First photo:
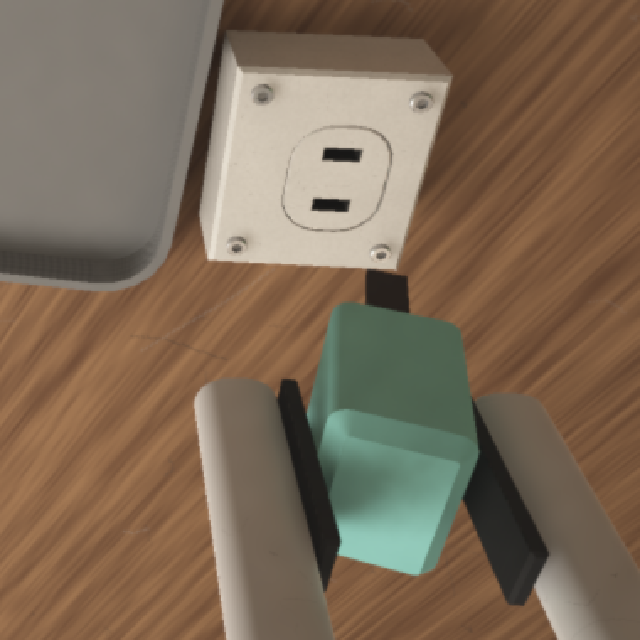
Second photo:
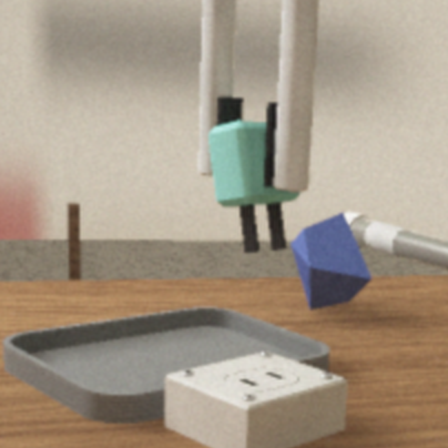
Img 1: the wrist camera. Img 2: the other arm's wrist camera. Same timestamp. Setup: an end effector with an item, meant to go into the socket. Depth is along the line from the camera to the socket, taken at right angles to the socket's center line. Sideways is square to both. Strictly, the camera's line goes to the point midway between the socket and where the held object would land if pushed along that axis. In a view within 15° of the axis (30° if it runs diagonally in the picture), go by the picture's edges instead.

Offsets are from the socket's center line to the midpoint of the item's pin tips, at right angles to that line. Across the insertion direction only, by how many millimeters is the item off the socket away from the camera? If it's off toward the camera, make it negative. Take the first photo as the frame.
-4.7 mm

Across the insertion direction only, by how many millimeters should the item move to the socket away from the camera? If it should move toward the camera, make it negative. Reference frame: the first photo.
+4.7 mm

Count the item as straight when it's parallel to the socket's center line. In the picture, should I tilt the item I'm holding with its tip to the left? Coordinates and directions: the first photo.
Yes

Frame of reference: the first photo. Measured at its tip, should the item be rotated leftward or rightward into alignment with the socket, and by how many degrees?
Leftward, 12.3°

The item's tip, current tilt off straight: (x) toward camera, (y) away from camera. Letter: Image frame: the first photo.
y

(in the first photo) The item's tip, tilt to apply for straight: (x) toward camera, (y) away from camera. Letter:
x

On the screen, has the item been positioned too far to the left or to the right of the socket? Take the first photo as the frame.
It has been positioned too far to the left.

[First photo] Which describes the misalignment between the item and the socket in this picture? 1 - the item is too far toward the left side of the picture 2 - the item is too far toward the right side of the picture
1
